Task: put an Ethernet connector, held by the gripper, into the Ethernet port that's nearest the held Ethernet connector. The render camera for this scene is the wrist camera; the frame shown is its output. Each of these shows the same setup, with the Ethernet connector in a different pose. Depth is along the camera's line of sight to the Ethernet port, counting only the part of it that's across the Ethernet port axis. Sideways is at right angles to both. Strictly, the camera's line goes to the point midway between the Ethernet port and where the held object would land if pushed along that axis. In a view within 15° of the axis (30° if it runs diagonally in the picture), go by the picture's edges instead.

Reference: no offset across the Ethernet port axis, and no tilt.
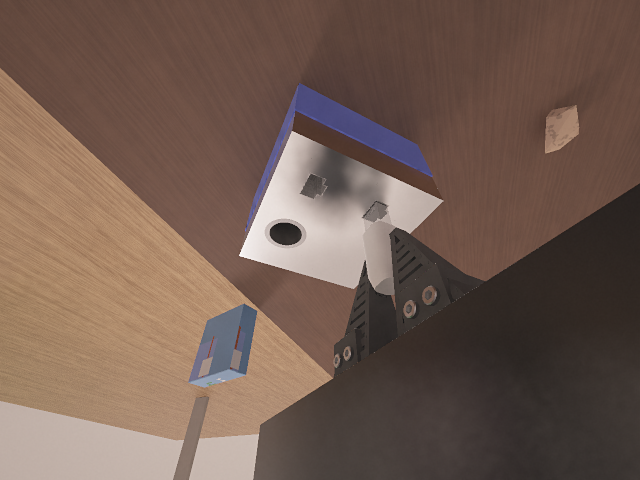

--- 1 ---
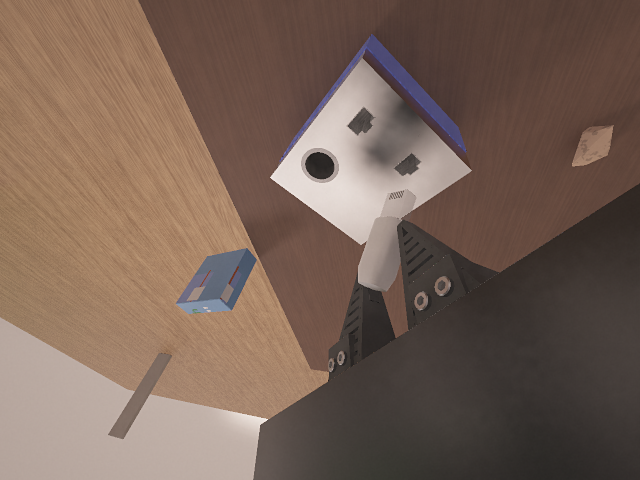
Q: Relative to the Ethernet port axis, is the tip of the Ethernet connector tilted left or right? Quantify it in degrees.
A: 15.9° right

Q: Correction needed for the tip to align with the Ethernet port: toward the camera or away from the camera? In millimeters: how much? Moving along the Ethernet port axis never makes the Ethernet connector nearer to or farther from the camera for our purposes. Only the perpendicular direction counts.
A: 3 mm away

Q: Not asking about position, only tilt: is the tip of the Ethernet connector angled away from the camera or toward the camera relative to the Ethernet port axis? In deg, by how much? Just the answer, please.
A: 24.8° toward

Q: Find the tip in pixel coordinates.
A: (402, 194)

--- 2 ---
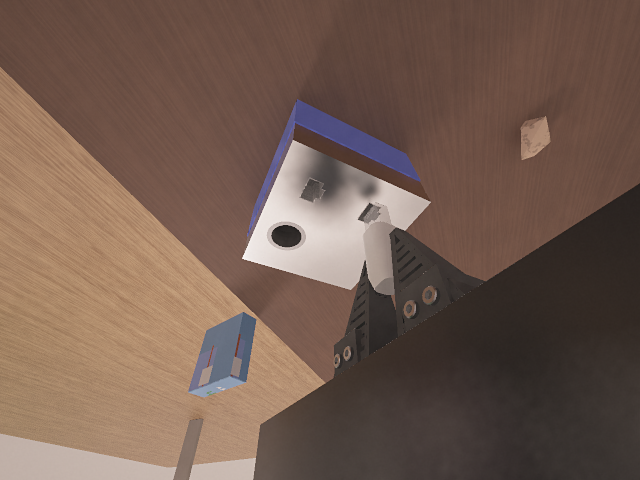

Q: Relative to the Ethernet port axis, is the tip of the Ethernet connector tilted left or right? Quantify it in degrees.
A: 2.4° right

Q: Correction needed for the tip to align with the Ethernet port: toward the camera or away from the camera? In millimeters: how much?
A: 7 mm away

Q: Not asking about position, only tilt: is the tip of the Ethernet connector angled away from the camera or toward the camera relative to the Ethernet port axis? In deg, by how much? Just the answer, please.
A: 2.4° toward

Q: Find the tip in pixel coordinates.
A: (374, 212)

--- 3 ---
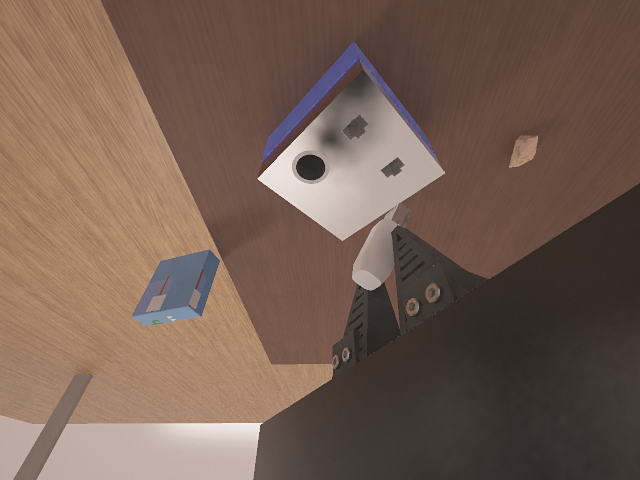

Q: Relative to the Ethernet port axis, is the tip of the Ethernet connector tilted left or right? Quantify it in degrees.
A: 25.0° right

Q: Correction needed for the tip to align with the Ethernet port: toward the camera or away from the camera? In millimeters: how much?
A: 3 mm away

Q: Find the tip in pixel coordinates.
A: (398, 212)

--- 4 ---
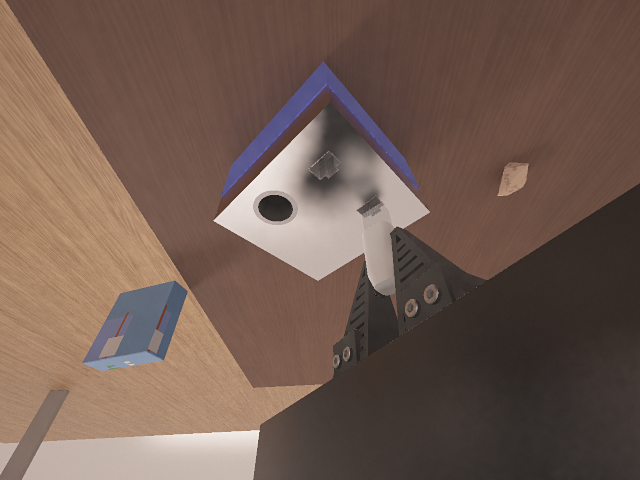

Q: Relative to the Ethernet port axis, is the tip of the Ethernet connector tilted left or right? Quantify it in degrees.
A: 2.3° right

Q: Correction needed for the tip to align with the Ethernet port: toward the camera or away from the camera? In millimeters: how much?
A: 1 mm away

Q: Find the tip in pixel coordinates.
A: (374, 212)

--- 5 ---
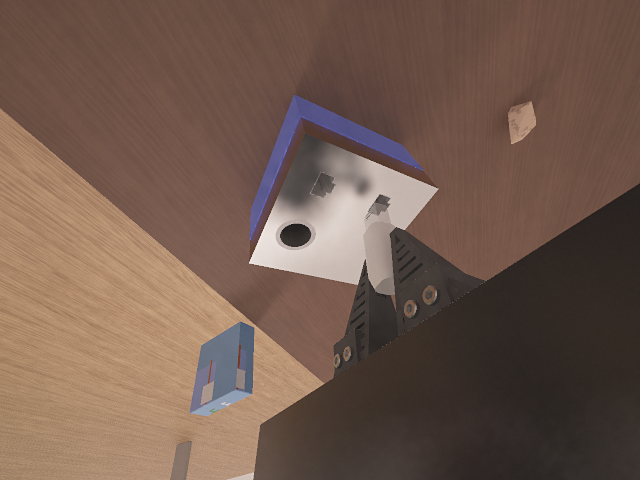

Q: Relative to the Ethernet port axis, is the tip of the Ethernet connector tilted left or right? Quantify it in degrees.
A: 9.3° right

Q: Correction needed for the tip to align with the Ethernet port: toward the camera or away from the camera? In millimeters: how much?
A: 7 mm away

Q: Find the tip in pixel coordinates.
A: (374, 212)

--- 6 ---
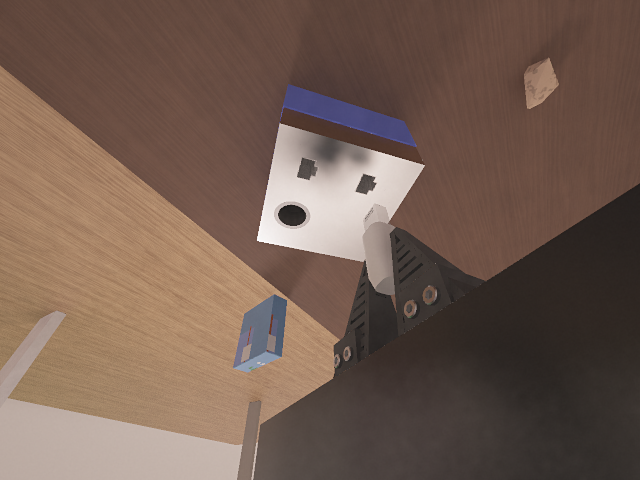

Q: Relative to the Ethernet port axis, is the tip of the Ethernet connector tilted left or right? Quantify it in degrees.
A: 0.7° left

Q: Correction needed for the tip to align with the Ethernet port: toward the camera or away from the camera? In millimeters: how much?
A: 1 mm toward

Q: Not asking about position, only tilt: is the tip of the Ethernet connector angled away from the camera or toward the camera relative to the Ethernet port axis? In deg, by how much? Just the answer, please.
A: 1.1° away

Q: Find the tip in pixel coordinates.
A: (374, 213)

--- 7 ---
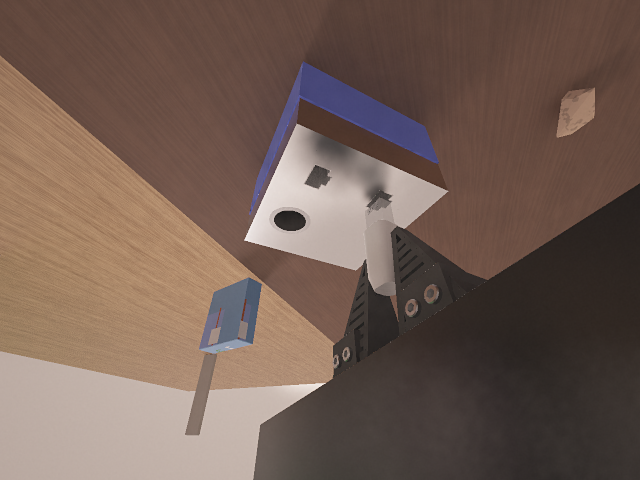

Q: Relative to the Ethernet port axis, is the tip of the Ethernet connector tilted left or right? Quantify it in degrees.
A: 0.0°

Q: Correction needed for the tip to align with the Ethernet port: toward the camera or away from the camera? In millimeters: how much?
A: 1 mm away

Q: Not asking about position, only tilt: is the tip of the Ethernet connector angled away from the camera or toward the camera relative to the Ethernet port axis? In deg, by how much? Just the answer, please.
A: 0.0°

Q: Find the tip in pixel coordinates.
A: (377, 206)
